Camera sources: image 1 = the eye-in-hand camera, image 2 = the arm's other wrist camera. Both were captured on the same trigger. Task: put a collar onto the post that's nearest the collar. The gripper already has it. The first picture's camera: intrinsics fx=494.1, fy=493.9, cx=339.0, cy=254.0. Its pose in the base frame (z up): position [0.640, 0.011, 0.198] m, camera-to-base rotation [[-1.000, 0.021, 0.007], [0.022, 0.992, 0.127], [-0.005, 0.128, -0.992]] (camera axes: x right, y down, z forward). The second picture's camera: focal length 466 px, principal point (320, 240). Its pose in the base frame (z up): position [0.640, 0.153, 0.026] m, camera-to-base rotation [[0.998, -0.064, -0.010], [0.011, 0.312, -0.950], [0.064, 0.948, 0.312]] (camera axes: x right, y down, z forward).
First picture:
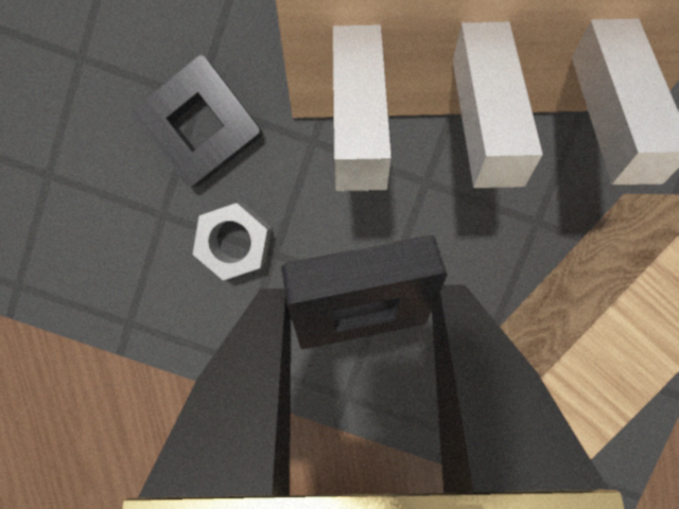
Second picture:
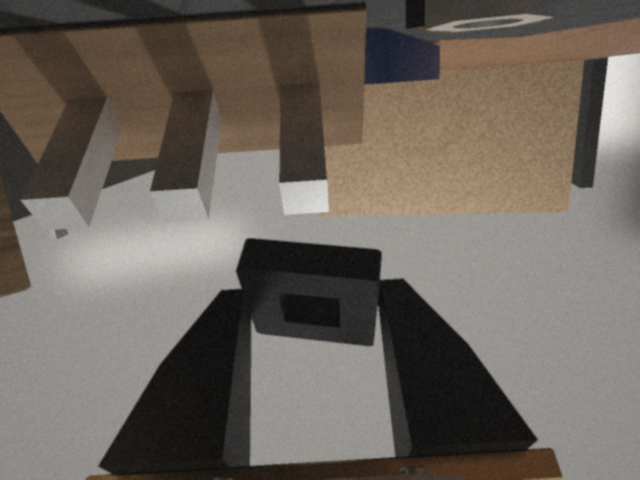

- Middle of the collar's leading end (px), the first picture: (357, 280)
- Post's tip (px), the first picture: (362, 175)
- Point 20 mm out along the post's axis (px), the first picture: (364, 238)
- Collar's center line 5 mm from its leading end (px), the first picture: (361, 298)
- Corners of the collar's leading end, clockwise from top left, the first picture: (279, 263), (436, 233), (416, 292), (295, 317)
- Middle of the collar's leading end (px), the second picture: (315, 280)
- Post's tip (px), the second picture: (304, 198)
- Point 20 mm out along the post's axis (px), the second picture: (306, 247)
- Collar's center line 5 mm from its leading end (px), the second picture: (313, 296)
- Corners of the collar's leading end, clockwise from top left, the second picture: (243, 236), (382, 248), (375, 317), (263, 305)
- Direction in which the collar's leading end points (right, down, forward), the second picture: [0.14, -0.78, 0.60]
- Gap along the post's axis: 31.8 mm
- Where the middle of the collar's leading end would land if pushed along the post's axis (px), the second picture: (311, 197)
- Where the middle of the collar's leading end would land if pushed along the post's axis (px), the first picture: (353, 175)

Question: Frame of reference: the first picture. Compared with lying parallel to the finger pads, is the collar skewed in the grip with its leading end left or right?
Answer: Left

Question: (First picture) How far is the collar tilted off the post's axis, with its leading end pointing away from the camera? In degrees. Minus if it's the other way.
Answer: -0.7

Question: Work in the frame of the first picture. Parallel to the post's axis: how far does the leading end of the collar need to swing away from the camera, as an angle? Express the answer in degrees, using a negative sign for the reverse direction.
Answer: +0.7

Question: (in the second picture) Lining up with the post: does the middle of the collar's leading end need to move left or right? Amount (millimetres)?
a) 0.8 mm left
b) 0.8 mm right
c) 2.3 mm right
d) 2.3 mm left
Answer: d

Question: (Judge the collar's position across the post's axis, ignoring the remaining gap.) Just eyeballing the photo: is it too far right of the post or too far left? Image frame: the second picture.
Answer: It's too far right.
